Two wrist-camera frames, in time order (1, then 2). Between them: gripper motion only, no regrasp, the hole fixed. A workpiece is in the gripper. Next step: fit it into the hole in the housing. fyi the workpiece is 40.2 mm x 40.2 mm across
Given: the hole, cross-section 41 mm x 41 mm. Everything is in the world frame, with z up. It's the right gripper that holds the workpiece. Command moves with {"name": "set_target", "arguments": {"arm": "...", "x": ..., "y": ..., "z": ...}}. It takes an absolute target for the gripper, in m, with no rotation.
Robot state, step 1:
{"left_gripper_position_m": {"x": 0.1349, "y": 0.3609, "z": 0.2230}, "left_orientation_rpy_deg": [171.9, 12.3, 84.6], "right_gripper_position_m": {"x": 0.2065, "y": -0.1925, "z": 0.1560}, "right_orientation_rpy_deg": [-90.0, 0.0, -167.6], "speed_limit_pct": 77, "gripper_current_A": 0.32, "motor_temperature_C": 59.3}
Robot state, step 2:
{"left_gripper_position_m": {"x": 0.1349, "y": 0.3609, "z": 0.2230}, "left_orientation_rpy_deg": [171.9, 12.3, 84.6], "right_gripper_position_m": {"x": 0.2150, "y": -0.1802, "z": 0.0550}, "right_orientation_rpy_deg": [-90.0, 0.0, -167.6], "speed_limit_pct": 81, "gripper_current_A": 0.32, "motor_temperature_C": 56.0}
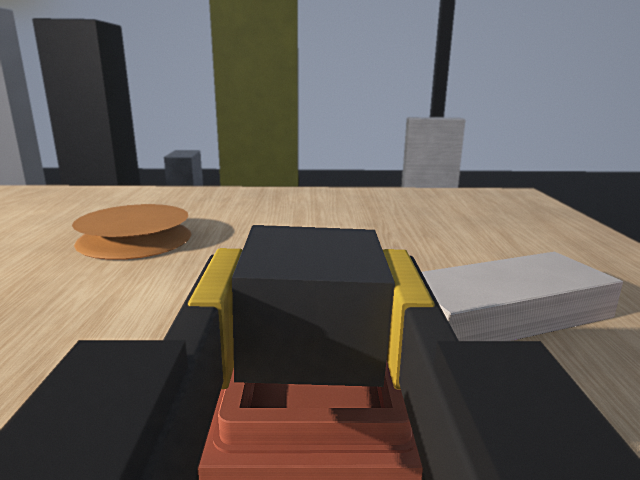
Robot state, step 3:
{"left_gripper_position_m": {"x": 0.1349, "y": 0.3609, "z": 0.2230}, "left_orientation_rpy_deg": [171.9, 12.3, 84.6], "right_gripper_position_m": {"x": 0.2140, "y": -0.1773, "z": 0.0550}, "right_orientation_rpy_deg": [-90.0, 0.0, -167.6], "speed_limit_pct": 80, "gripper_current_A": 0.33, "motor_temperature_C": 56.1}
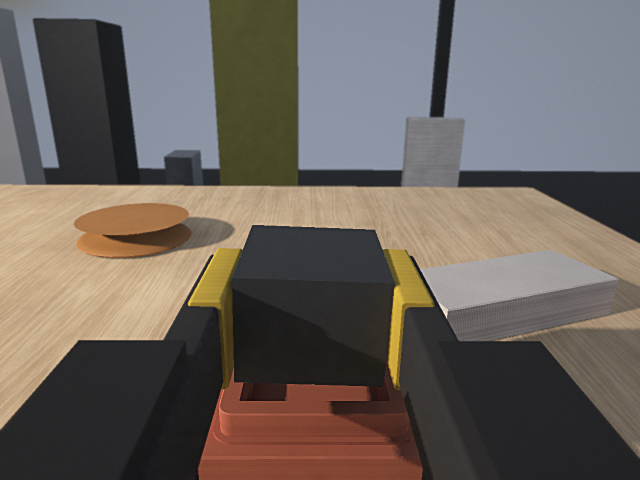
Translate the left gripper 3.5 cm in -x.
{"name": "set_target", "arguments": {"arm": "left", "x": 0.0999, "y": 0.3609, "z": 0.2230}}
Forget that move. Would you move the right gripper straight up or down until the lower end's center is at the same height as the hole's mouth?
{"name": "set_target", "arguments": {"arm": "right", "x": 0.2140, "y": -0.1773, "z": 0.0422}}
